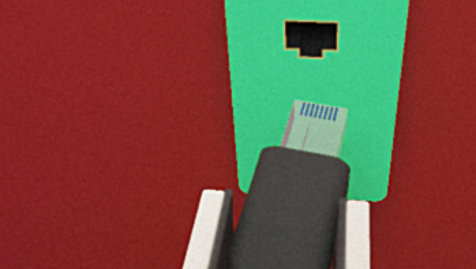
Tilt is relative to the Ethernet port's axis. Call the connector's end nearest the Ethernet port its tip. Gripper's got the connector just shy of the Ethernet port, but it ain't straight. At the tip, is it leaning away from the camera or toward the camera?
Toward
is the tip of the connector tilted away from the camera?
no
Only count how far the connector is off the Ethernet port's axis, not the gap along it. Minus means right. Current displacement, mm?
-4.4 mm
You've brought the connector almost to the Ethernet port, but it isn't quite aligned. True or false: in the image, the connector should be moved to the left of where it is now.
True
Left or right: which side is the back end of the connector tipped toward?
Left
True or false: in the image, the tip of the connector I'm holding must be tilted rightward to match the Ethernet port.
False
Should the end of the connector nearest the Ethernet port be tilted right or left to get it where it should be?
left
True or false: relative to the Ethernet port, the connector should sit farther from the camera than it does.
False
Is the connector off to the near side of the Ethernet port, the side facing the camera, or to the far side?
far
